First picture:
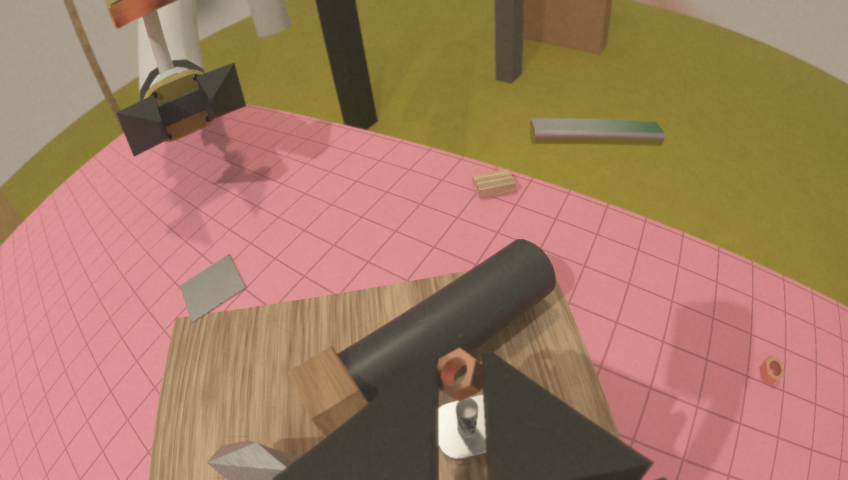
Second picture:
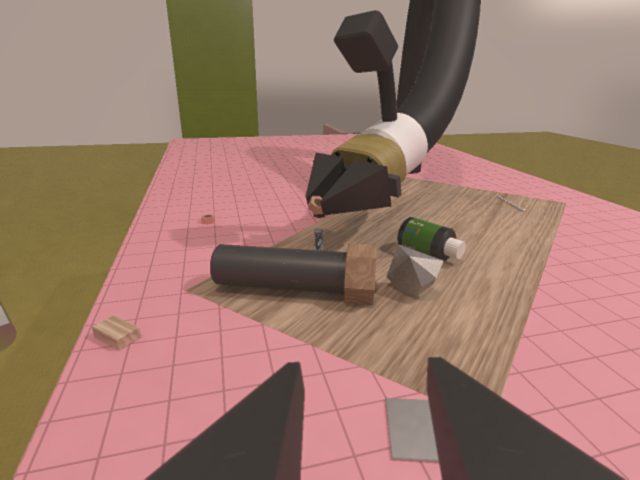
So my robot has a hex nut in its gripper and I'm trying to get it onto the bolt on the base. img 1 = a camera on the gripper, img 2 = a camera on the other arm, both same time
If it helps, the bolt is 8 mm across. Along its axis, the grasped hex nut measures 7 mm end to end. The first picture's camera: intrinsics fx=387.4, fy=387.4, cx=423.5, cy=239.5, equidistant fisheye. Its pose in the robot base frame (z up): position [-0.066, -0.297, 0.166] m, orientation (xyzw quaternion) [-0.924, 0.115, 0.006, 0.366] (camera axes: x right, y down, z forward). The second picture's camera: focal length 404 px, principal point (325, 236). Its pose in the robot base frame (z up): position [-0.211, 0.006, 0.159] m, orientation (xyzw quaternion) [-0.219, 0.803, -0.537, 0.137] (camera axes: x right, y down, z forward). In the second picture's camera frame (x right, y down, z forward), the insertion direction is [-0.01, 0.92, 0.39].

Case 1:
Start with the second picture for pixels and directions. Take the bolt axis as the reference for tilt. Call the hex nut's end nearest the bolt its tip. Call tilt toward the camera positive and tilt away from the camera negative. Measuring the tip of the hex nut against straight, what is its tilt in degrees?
-23°
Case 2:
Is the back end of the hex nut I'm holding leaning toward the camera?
Yes.
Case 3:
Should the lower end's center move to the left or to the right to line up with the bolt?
right
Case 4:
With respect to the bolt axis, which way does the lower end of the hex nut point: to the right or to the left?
left
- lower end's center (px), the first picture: (466, 378)
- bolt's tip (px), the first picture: (466, 407)
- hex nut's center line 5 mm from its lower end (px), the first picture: (457, 373)
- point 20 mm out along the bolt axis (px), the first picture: (467, 387)
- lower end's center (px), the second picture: (315, 208)
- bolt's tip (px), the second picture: (318, 229)
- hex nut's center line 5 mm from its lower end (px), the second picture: (318, 204)
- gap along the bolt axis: 19.0 mm
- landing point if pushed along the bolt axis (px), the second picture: (315, 230)
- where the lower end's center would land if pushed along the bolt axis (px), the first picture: (466, 398)
